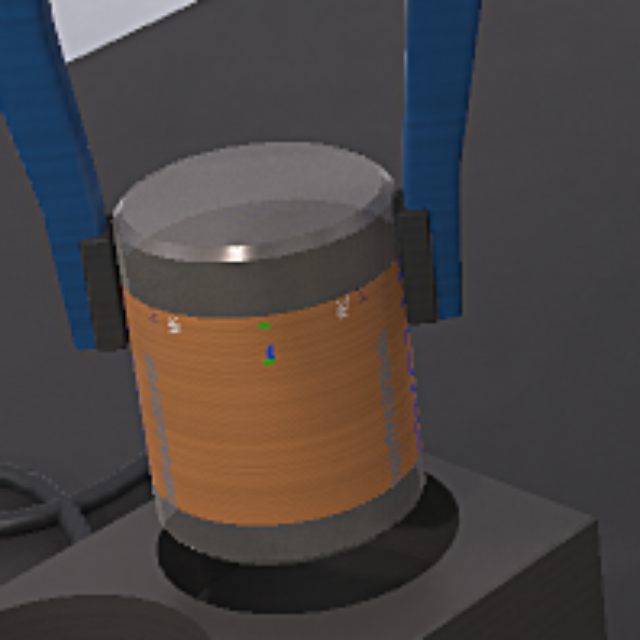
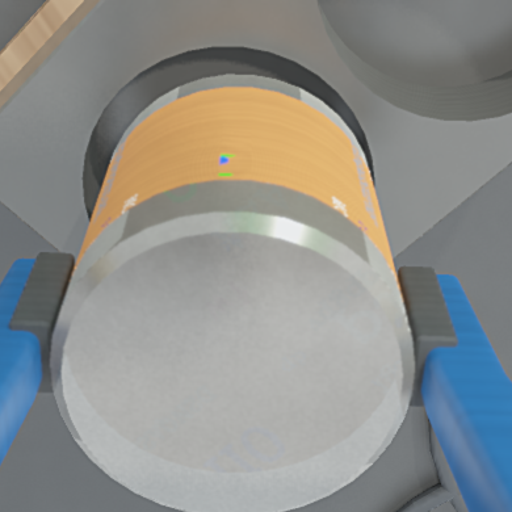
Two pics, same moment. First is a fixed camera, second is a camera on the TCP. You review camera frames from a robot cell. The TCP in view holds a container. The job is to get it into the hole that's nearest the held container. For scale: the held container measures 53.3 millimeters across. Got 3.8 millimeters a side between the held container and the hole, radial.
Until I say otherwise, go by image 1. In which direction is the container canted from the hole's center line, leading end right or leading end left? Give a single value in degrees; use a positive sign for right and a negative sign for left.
0
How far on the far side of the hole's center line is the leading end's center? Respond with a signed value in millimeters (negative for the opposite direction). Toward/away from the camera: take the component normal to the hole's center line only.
-1.3
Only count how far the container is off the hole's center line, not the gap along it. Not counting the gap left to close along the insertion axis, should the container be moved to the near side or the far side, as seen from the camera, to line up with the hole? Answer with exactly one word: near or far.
far
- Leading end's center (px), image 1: (291, 497)
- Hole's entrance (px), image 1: (308, 529)
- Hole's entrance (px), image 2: (228, 191)
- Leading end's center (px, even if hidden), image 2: (238, 201)
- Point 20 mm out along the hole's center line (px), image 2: (226, 233)
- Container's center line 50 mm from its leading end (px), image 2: (234, 329)
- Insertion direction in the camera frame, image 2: [0.00, -0.50, 0.86]
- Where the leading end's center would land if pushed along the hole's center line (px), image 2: (239, 185)
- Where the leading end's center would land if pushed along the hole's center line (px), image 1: (296, 534)
